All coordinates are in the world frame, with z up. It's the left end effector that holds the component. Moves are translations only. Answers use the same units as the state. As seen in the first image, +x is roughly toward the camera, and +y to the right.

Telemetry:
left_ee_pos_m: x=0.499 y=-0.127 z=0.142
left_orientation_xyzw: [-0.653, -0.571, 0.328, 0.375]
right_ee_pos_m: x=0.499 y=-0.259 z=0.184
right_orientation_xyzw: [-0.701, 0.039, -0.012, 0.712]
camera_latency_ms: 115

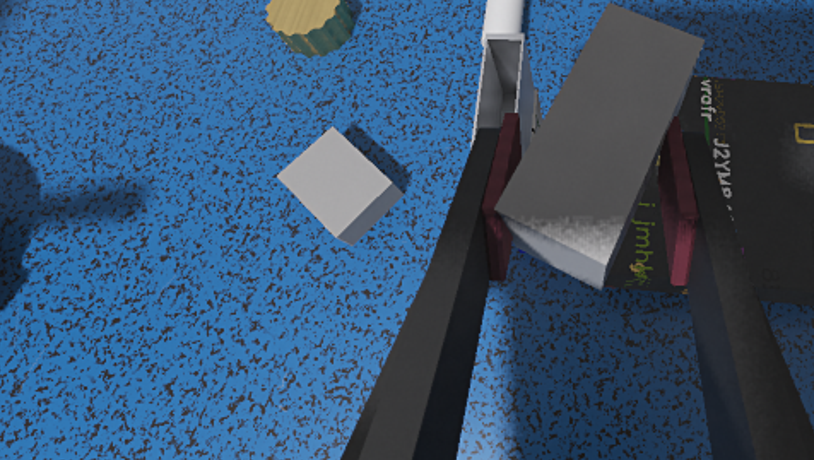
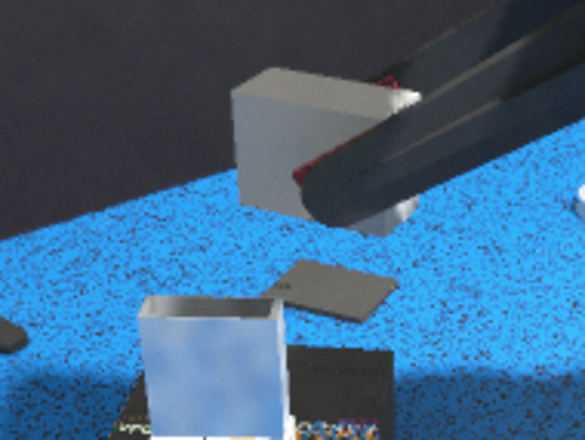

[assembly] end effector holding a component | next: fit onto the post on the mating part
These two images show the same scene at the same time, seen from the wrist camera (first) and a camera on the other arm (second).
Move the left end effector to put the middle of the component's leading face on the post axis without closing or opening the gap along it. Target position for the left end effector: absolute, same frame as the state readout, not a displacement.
x=0.480 y=-0.142 z=0.142
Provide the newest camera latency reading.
115 ms
